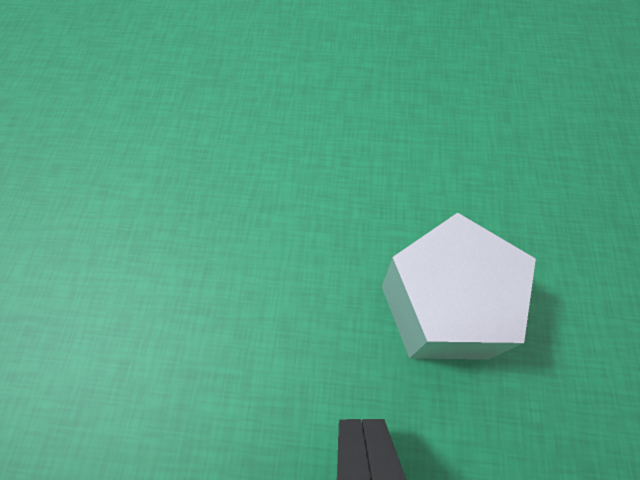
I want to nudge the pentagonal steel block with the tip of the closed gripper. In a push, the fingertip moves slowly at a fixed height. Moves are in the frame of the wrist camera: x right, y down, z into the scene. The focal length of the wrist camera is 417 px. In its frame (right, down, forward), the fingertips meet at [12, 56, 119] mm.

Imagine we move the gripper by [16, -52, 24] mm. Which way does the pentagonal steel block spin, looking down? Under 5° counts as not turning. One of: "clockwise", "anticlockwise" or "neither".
clockwise

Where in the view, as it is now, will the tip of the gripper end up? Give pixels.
[400, 249]

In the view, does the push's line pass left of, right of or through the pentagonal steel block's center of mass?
Left of it
